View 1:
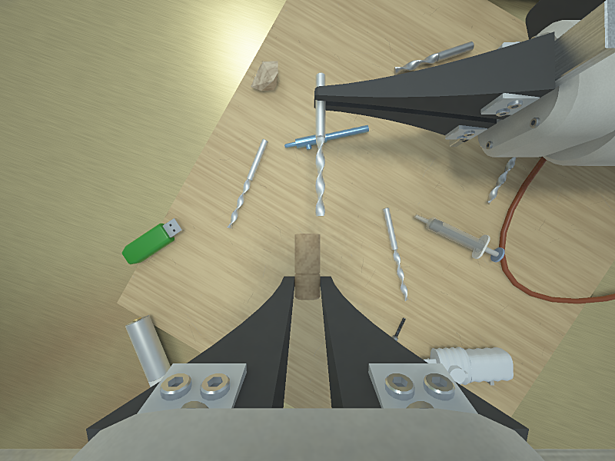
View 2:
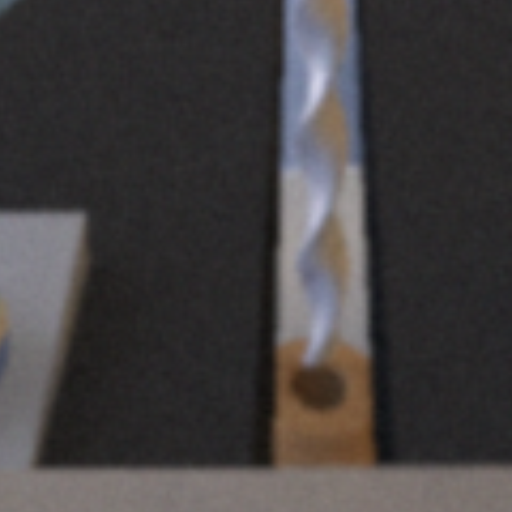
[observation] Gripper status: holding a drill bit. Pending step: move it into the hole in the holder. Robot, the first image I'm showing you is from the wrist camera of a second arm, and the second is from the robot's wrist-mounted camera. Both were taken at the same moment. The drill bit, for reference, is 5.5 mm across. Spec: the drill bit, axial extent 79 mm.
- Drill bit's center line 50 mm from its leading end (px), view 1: [320, 126]
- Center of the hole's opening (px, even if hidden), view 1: [307, 234]
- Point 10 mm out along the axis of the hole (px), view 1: [307, 216]
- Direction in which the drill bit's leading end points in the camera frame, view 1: [0.00, 1.00, -0.02]
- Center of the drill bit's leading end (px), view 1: [320, 216]
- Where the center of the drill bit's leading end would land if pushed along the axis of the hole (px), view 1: [320, 234]
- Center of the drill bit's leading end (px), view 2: [323, 350]
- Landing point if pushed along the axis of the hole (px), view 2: [315, 435]
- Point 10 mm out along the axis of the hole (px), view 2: [327, 303]
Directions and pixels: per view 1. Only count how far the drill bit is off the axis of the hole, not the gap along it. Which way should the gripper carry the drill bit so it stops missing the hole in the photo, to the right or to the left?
It should carry it to the left.
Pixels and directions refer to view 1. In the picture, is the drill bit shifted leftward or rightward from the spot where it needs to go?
It's shifted rightward.
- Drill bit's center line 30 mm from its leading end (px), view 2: [321, 88]
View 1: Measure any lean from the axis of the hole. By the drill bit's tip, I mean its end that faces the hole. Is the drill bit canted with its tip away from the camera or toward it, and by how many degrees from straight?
Tip away from the camera, 5°
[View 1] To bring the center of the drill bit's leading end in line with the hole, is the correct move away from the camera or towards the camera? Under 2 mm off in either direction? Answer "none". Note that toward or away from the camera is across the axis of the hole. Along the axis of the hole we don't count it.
none
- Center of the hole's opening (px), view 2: [320, 384]
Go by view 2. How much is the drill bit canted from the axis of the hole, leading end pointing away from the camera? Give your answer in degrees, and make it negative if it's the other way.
1
